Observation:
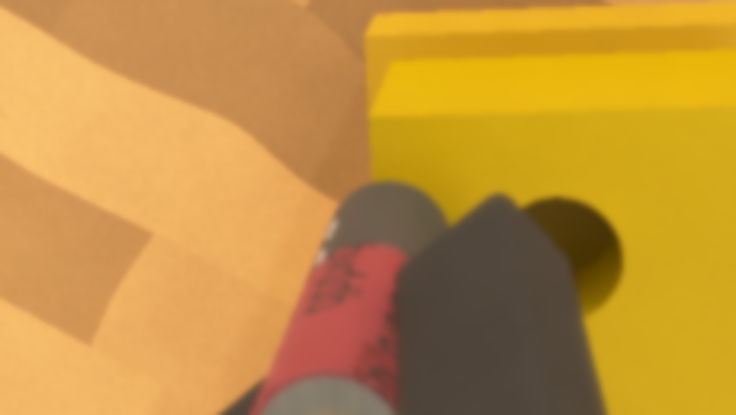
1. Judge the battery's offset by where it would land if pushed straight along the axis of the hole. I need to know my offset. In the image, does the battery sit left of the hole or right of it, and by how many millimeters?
Left of it, 14.2 mm
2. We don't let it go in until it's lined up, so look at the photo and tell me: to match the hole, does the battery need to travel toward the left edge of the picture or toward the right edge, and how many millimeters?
Toward the right edge, 14.2 mm
